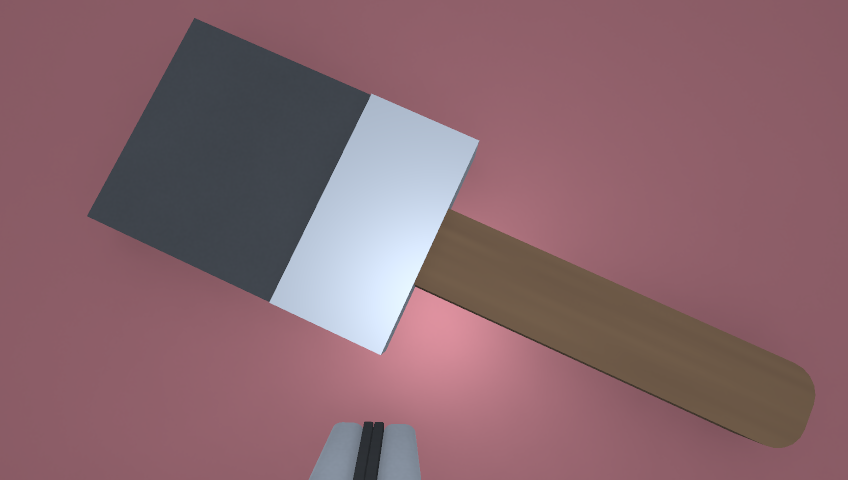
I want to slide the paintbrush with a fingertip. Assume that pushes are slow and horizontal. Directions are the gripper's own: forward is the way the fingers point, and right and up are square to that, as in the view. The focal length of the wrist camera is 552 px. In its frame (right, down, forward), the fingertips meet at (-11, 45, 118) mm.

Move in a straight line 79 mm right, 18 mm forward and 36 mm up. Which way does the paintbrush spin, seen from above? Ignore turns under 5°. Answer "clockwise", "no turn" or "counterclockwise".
counterclockwise

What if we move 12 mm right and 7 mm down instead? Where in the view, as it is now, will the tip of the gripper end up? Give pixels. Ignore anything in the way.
(429, 476)
